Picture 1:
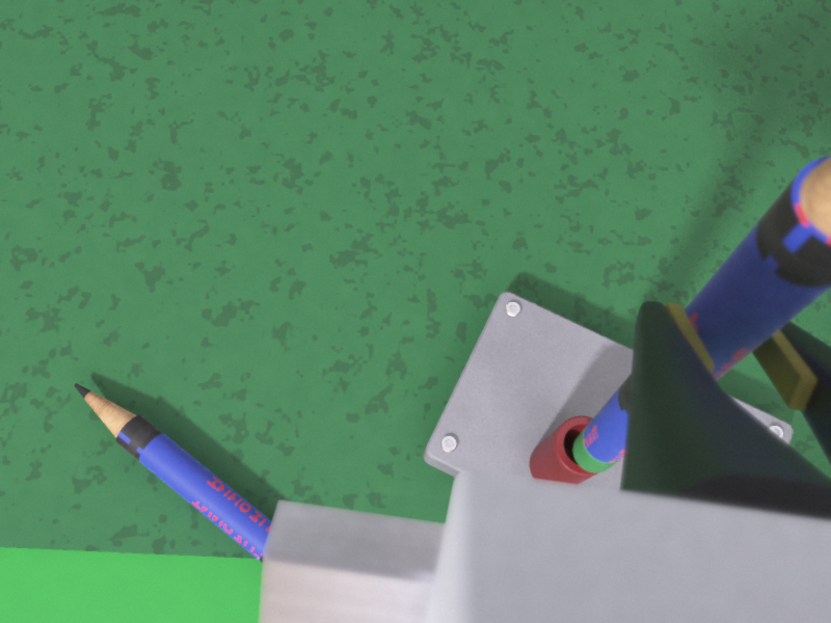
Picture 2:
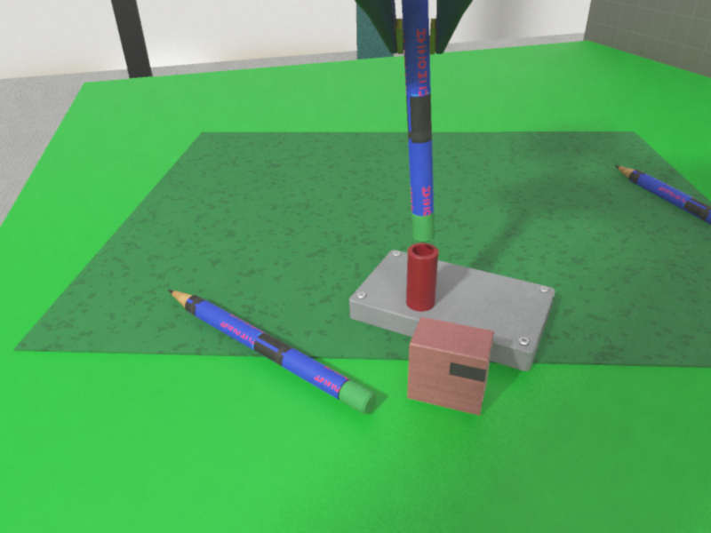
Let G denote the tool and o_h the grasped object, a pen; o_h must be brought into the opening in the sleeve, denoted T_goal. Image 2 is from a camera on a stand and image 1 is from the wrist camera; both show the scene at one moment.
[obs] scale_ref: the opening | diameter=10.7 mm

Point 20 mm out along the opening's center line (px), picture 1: x=607, y=428
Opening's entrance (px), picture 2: x=423, y=250
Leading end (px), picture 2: x=423, y=238
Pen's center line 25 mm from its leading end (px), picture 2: x=422, y=189
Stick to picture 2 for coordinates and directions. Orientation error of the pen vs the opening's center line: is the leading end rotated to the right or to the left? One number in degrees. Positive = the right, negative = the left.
4
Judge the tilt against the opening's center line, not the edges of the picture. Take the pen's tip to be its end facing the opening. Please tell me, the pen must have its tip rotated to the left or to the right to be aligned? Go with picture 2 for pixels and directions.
To the left.
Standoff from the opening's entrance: 8.7 mm
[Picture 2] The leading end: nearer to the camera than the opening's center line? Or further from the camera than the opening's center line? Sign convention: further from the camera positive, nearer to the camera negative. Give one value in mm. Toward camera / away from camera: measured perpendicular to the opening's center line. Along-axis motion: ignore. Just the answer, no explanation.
-3.3
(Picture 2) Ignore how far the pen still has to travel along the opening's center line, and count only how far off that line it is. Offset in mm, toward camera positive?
3.3 mm
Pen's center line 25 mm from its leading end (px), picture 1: x=617, y=428
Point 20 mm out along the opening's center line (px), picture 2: x=425, y=213
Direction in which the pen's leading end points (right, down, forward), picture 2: [0.10, 0.85, 0.52]
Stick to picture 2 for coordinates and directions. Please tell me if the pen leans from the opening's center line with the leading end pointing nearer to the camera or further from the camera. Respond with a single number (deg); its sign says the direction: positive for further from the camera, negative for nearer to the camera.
-1
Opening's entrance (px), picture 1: x=584, y=445
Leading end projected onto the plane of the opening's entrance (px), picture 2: x=422, y=253
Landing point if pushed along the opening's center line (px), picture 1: x=584, y=458
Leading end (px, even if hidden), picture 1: x=593, y=452
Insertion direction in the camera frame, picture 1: [-0.06, 0.34, 0.94]
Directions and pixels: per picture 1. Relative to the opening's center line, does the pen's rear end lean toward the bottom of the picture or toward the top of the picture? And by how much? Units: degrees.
Up, 1 degree
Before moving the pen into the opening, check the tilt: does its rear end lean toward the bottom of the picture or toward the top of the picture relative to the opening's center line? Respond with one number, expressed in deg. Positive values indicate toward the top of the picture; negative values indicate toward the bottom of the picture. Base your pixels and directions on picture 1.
1
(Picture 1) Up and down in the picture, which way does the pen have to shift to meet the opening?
Up
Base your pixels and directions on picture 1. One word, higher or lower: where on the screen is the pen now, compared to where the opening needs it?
lower
